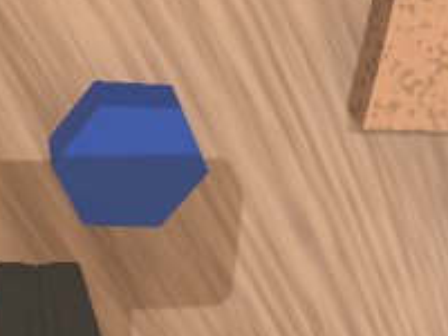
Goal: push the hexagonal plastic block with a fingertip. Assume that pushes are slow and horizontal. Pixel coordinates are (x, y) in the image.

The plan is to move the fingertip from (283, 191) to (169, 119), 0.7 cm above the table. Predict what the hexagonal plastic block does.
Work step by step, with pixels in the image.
In the image, it goes mostly left.
The center of mass is at (127, 155).
The push's line passes above the center of mass.
Pushing left, above the center of mass, turns it counterclockwise.
Answer: It slides, and turns counterclockwise by about 35° (seen from above).
